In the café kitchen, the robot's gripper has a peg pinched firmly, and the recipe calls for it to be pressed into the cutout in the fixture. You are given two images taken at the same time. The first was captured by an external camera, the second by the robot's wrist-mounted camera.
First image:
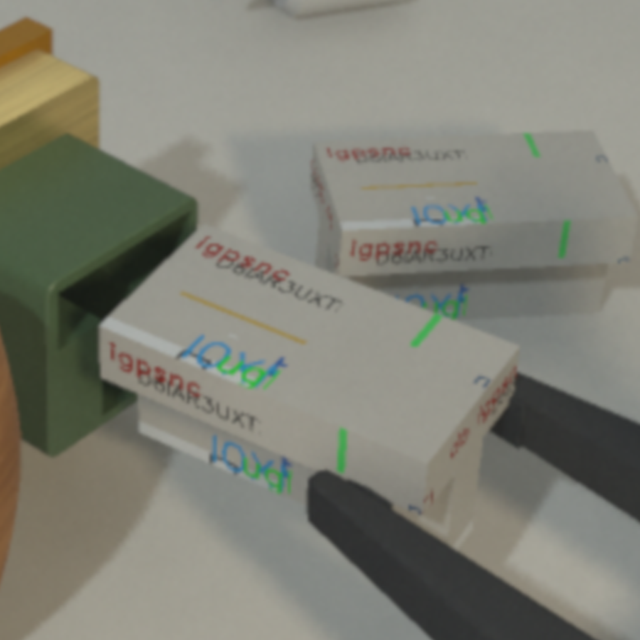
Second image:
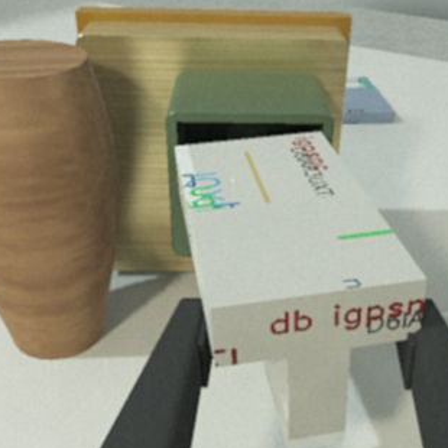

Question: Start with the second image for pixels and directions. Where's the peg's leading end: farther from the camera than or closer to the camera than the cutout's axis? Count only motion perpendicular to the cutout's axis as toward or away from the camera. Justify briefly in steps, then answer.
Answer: The second image: tip at (251, 205), cutout at (249, 190)
The first image: tip at (153, 346), cutout at (124, 328)
Let g be the gap along the axis, d the offset away from the second image's camera, and s the offset to the right in the second image
s ≈ 0.5 mm
In the second image it looks 3.9 mm out along the axis: 0.43 g + 0.9 d = 3.9
In the first image it looks 6.6 mm out along the axis: 0.85 g + 0.4 d + 0.34 s = 6.6
Solving: g = 7.1 mm, d = 0.9 mm
Final answer: Farther
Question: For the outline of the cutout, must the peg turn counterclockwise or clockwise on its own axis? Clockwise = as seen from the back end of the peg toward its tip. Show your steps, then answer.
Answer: Across its tip, its midline runs from (182, 213) to (319, 197)
Matched to the cutout, that would run from (181, 209) to (319, 201)
So it's rolled about 3° counterclockwise
Final answer: Clockwise
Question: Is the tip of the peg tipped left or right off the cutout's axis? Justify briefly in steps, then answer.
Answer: Tip at (251, 205)
50 mm back along its center line: (296, 321)
If it were straight, that would be at (257, 322)
The difference has a component of 39.2 px right
At about 5.13 px/mm, that's 39.2 / 5.13 = 7.6 mm
Its back end leans asin(7.6 / 50) = 9° that way, so its tip points left
Final answer: Left
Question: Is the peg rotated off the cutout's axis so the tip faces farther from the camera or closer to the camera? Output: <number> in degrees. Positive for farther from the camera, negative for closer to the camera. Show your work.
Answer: Tip at (251, 205)
50 mm back along its center line: (296, 321)
If it were straight, that would be at (257, 322)
The difference has a component of 2.2 px farther from the camera
At about 4.09 px/mm, that's 2.2 / 4.09 = 0.5 mm
Its back end leans asin(0.5 / 50) = 1° that way, so its tip points closer to the camera
Final answer: -1
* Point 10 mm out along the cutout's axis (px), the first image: (163, 350)
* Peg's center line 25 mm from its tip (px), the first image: (266, 393)
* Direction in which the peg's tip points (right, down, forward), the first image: [-0.84, -0.33, 0.42]
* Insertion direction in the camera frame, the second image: [-0.03, -0.56, 0.83]
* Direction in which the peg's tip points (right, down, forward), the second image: [-0.19, -0.56, 0.81]
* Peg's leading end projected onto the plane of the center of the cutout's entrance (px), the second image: (251, 193)
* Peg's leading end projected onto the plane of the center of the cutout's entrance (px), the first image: (126, 330)
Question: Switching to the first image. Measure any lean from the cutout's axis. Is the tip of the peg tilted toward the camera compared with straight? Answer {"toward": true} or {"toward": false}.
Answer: {"toward": true}
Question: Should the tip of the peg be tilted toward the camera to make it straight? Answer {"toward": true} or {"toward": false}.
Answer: {"toward": false}
